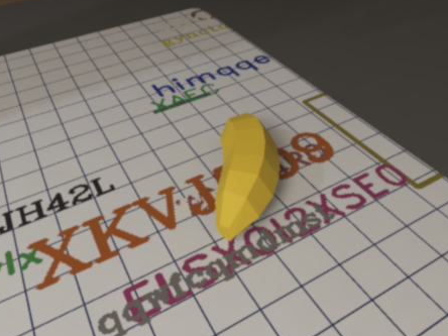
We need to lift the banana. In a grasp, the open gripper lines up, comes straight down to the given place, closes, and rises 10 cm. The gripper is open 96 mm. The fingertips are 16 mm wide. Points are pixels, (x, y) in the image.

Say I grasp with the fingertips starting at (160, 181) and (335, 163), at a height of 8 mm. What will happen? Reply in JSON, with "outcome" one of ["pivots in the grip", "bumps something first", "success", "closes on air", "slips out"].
{"outcome": "success"}
